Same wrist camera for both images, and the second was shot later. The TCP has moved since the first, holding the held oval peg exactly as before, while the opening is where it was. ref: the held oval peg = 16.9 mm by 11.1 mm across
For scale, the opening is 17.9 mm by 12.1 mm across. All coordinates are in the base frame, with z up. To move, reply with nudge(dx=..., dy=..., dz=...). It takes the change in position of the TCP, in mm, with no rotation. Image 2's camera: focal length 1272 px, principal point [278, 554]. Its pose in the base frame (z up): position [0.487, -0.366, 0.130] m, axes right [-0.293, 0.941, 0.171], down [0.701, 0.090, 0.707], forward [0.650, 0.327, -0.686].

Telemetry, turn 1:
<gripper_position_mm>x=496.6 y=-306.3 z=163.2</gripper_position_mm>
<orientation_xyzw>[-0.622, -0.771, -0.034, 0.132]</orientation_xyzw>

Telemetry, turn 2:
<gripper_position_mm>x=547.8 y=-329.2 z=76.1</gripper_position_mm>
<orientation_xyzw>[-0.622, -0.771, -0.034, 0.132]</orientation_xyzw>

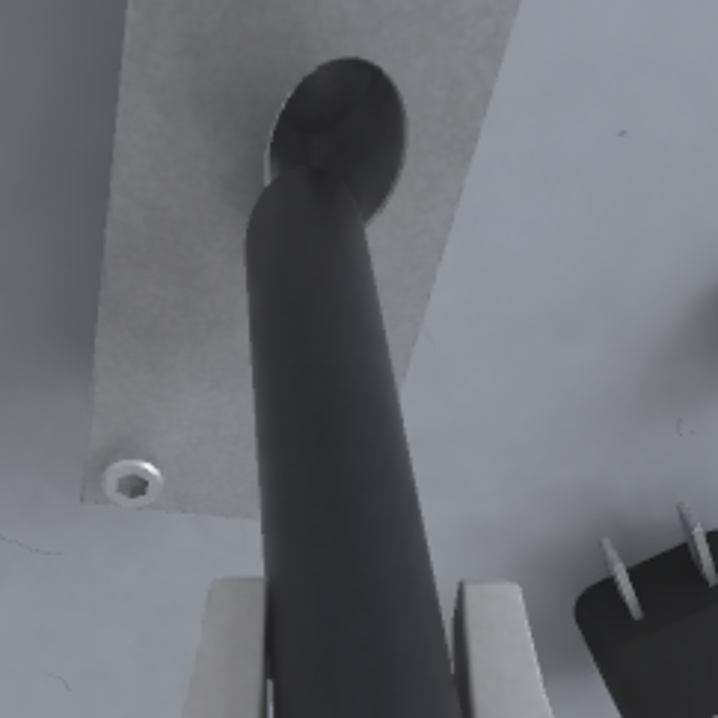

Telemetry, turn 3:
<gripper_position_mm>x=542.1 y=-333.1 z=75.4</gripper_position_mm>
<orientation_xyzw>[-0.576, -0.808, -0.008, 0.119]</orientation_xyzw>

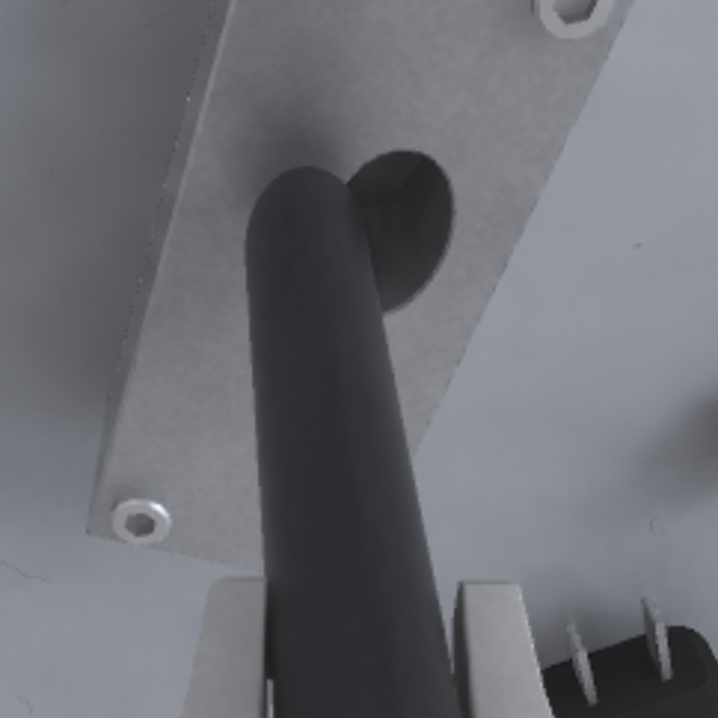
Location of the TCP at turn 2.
x=547.8 y=-329.2 z=76.1
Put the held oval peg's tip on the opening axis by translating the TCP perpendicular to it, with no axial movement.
nudge(dx=-0.2, dy=7.8, dz=1.4)
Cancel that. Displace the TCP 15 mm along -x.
nudge(dx=-15.0, dy=0.0, dz=0.0)
